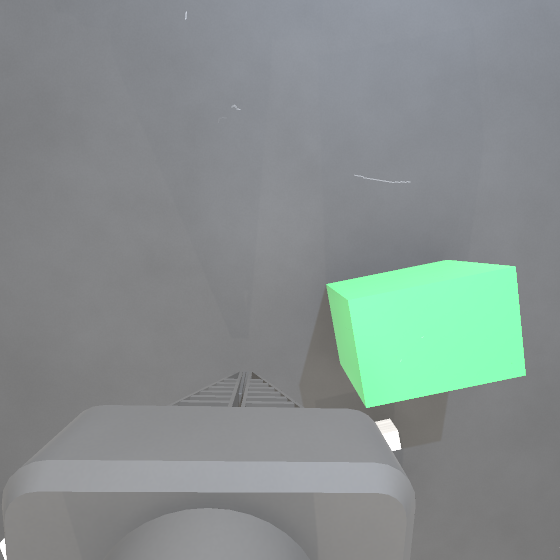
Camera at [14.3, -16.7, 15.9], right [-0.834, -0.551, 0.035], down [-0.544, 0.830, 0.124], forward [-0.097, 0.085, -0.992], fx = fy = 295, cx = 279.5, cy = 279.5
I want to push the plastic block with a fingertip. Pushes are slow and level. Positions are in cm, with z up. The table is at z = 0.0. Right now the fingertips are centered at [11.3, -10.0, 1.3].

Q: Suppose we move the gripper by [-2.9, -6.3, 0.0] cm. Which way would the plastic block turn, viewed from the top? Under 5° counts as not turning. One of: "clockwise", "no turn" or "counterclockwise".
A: clockwise
